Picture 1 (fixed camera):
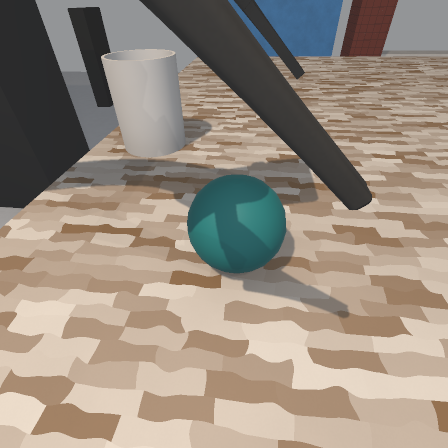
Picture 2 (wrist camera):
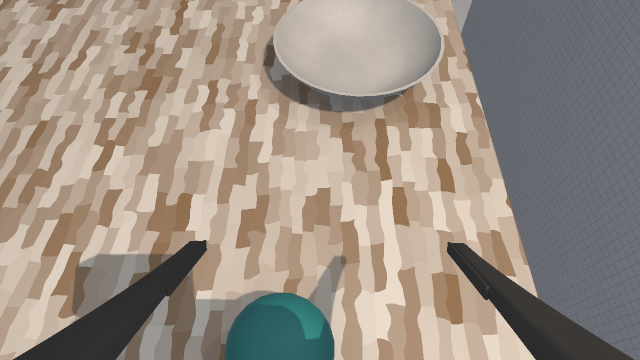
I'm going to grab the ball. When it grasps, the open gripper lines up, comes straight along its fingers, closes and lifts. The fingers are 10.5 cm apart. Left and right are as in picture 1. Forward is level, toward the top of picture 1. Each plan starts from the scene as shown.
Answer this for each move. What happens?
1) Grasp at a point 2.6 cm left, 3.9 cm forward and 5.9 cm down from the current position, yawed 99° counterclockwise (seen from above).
It slips out of the fingers as they lift.
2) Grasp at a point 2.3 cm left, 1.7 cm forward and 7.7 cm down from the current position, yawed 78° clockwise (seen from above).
It's held firmly, and lifts cleanly.
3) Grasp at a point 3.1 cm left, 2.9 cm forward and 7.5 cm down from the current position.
It's held firmly, and lifts cleanly.
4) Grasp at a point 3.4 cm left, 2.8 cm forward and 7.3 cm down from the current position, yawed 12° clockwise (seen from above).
It's held firmly, and lifts cleanly.
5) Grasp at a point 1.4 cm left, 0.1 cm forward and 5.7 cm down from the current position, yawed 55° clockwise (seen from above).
The fingers miss it, and close on air.
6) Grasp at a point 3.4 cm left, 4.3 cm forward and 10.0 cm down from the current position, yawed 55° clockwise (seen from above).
It slips out as the fingers close.
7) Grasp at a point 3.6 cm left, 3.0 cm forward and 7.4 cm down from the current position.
It's held firmly, and lifts cleanly.
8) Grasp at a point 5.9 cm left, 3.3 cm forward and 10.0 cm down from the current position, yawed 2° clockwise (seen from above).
The fingers miss it, and close on air.
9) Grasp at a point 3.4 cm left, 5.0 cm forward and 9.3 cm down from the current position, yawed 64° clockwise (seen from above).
A finger catches its edge, and pushes it aside.
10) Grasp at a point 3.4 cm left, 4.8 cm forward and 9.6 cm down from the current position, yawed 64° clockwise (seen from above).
A finger catches its edge, and pushes it aside.
